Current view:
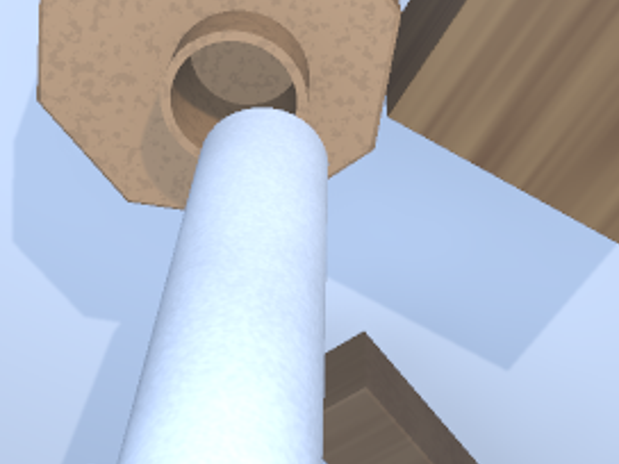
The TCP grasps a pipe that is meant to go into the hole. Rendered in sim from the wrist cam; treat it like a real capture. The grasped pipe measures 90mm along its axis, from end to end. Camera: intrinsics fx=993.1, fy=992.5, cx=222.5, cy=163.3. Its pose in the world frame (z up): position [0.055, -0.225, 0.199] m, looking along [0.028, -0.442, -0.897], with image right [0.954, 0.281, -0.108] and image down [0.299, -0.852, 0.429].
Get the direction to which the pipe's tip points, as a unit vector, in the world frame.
[-0.02, 0.04, -1.00]

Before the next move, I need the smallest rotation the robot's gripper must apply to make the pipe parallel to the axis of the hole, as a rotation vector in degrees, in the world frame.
[-2, -1, 0]

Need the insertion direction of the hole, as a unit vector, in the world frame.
[0.00, 0.00, -1.00]

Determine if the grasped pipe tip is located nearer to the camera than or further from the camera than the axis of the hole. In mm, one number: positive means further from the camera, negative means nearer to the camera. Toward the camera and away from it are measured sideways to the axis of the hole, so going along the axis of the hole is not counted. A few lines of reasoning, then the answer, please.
Tip at x=263, y=166, hole at x=233, y=101
Gap along the axis ≈ 7.6 mm
Pushed straight in, it lands at x=266, y=146
Its miss has a component of 36.8 px further from the camera
Scale that way ≈ 5.63 px/mm
Offset = 36.8 / 5.63 = 6.5 mm
Answer: 6.5

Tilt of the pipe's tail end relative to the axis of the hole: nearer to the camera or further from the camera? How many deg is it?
Further, 2°

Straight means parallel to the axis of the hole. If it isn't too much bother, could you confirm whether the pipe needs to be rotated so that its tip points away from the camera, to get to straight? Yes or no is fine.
Yes

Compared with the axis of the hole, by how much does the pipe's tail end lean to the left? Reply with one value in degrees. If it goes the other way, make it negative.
-1

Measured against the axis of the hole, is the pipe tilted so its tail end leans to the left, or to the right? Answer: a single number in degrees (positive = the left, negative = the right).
-1

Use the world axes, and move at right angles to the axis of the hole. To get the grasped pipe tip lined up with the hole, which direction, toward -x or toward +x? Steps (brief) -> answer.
Move to the right ≈ -6.9 mm, along [0.99, 0.11, 0.00]
Move further from the camera ≈ -6.5 mm, along [0.11, -0.99, 0.00]
x: -6.9 × 0.99 + -6.5 × 0.11 = -7.5 mm
Answer: -x

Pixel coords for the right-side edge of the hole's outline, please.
x=295, y=114

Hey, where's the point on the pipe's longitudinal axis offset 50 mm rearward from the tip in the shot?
x=234, y=373

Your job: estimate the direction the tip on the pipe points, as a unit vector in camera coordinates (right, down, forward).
[0.10, -0.47, 0.88]

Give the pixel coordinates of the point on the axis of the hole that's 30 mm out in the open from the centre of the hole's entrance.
x=211, y=185

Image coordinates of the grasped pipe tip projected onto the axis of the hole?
x=228, y=120
